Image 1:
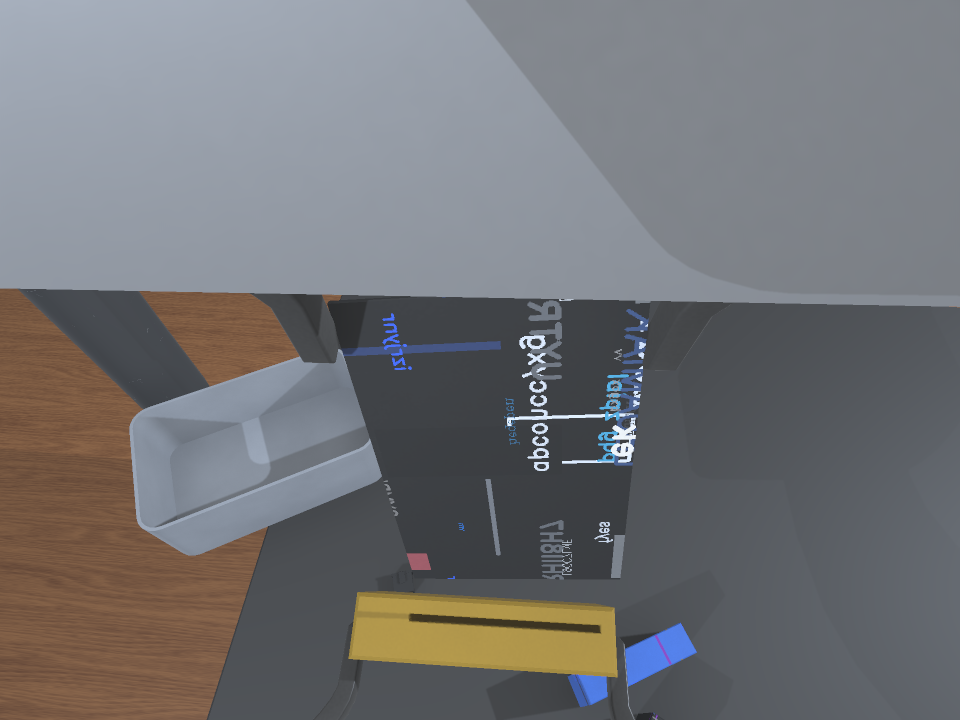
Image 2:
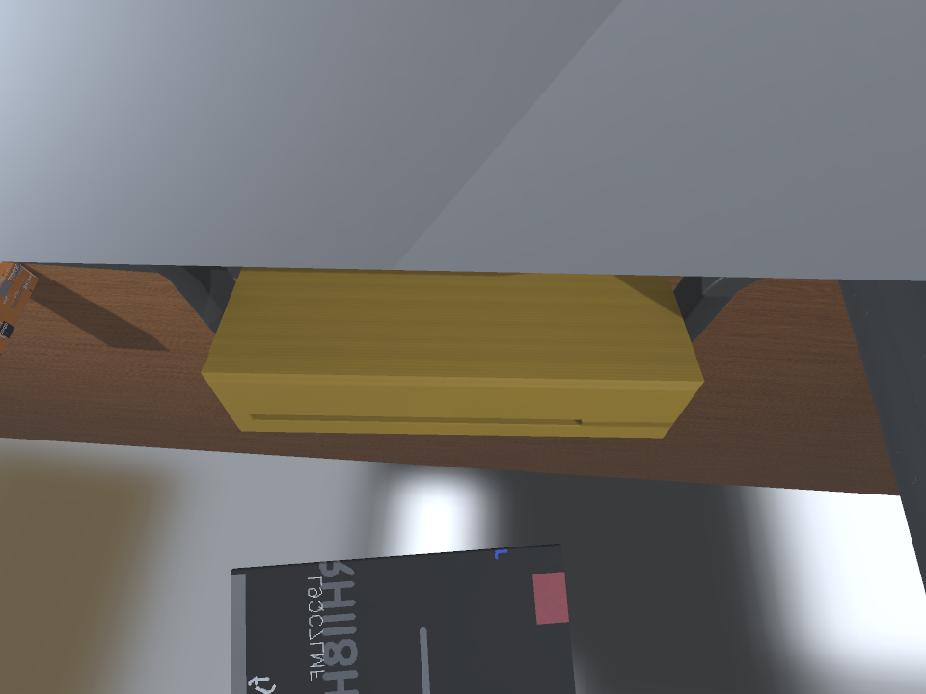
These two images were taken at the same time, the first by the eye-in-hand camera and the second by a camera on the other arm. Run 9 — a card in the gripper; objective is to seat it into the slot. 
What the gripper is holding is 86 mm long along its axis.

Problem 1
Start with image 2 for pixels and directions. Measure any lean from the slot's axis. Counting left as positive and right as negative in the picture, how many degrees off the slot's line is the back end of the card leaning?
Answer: -8°
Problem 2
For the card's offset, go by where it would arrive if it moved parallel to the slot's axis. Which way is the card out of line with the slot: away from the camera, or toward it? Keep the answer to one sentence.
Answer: It is out of line away from the camera.
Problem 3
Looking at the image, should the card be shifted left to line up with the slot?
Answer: No
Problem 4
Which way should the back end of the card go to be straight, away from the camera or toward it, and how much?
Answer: Toward the camera, 29 degrees.
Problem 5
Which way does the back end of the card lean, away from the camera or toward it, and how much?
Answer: Away from the camera, 29 degrees.
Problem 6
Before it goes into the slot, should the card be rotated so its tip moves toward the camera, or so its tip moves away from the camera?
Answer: It should be rotated so its tip moves away from the camera.
